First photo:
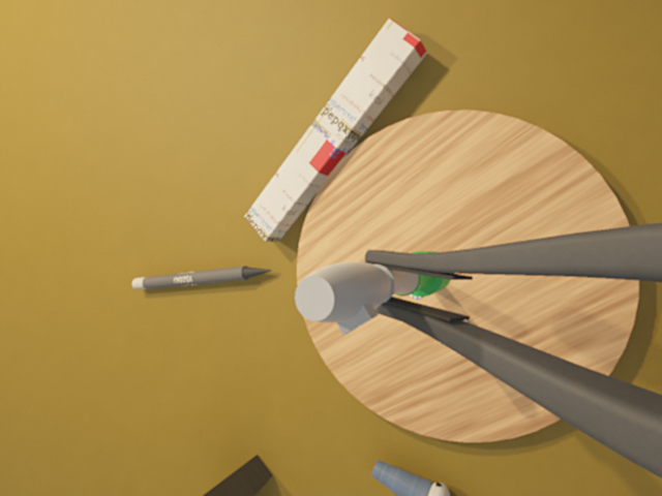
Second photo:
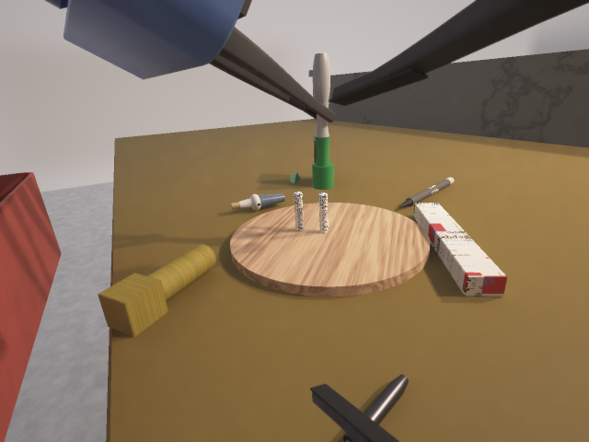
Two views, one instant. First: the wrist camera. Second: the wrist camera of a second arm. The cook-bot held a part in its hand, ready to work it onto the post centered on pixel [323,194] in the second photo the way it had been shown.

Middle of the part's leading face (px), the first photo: (431,271)
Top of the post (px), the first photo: (417,291)
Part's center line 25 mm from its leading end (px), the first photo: (414,275)
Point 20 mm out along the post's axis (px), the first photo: (403,296)
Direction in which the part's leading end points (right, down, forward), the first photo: [0.46, 0.00, 0.89]
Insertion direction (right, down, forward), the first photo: [0.46, -0.01, 0.89]
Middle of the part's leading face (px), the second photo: (323,186)
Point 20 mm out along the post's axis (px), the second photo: (322,170)
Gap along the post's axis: 10.1 mm
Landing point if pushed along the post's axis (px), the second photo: (323,198)
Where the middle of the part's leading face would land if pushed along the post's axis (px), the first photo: (436,270)
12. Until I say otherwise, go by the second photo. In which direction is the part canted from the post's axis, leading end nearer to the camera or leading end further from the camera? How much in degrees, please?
0°
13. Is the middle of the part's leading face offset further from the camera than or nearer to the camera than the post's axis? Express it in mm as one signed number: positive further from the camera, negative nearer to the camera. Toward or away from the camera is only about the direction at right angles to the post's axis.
-12.8
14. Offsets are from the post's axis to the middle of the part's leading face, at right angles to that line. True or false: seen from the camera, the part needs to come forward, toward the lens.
False
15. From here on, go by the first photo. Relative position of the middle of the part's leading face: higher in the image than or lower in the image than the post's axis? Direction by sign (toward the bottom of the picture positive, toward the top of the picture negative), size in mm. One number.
-9.5
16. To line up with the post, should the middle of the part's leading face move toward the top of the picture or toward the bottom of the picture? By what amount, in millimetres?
Down, 9.5 mm
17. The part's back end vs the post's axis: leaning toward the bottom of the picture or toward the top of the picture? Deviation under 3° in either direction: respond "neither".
neither
